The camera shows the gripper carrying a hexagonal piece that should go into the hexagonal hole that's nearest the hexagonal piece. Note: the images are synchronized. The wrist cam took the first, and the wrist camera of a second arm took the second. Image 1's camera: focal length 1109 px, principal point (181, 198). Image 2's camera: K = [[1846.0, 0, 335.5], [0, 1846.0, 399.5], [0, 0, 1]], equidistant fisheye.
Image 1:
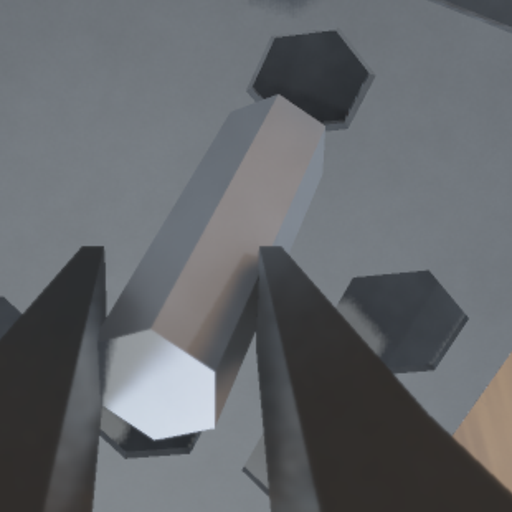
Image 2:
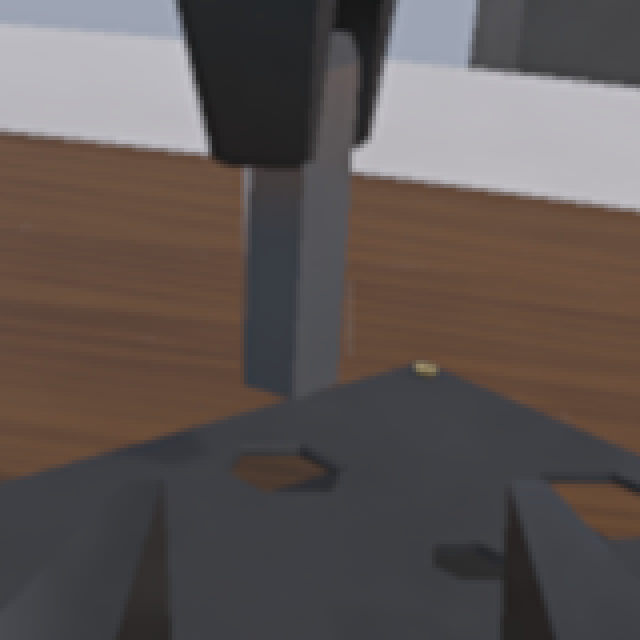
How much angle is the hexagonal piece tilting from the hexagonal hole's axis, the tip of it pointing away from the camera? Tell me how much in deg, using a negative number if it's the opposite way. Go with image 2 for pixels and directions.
15.2
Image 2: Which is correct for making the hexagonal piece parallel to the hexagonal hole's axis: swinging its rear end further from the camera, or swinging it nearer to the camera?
Further
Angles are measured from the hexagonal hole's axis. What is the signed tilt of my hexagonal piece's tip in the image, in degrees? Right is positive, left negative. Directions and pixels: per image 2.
3.1°
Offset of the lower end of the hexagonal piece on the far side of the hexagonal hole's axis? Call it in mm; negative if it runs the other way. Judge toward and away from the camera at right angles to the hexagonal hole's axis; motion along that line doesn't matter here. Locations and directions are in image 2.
-6.2
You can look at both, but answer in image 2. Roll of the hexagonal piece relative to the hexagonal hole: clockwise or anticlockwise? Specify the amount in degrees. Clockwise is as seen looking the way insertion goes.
Anticlockwise, 21.1 degrees
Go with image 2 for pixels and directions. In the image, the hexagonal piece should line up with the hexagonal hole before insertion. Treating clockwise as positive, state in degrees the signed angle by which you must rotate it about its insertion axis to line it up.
+21.1°
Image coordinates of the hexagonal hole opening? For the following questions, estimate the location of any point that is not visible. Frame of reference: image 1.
(310, 83)
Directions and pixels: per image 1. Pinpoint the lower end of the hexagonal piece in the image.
(276, 143)
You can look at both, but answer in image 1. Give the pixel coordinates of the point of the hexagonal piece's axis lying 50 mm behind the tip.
(177, 337)
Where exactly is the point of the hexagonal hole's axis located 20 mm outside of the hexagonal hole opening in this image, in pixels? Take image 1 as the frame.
(315, 136)
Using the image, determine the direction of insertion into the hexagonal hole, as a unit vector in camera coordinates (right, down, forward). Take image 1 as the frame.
[0.06, -0.52, 0.85]
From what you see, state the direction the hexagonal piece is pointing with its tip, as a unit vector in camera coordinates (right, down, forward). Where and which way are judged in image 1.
[0.32, -0.53, 0.78]
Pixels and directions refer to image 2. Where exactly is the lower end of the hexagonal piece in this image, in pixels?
(287, 367)
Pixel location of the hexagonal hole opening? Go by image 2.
(284, 467)
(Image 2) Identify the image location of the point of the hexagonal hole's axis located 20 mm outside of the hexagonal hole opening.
(297, 360)
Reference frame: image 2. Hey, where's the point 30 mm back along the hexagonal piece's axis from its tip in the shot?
(295, 214)
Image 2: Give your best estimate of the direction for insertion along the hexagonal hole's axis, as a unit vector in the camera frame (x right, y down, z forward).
[-0.11, 0.92, 0.37]
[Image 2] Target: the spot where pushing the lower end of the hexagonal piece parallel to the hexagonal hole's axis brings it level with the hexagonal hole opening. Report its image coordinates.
(275, 481)
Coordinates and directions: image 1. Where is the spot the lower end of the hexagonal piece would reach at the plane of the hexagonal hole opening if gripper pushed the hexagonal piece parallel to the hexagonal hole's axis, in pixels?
(274, 87)
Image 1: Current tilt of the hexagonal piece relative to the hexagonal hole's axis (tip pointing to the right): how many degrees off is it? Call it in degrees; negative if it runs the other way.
15.5
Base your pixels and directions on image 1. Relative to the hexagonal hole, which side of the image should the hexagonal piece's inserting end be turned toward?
Left
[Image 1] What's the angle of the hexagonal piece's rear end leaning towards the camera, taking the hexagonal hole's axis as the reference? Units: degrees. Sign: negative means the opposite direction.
-1.0
